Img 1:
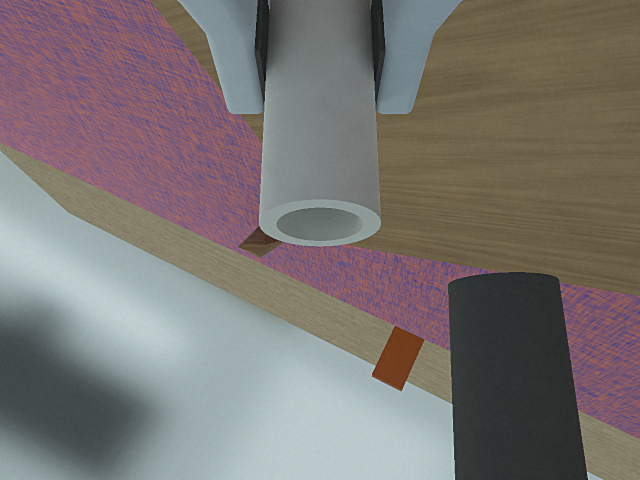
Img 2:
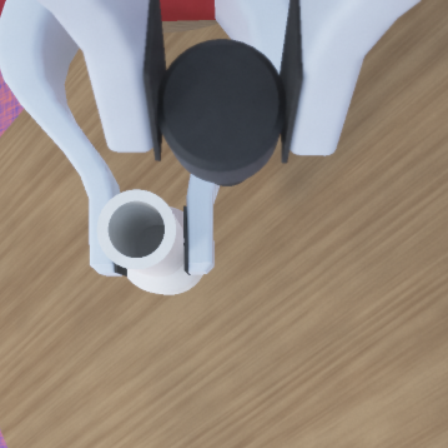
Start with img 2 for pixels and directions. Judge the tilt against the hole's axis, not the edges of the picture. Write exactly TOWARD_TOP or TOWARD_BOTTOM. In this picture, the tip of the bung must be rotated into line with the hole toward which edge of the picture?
TOWARD_BOTTOM
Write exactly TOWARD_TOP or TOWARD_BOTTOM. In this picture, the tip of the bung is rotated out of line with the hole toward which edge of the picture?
TOWARD_TOP
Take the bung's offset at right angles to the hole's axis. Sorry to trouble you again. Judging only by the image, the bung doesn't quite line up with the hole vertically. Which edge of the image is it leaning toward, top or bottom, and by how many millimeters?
Top, 12 mm
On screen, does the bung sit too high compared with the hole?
Yes
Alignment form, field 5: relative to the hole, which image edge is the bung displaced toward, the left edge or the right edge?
Right edge
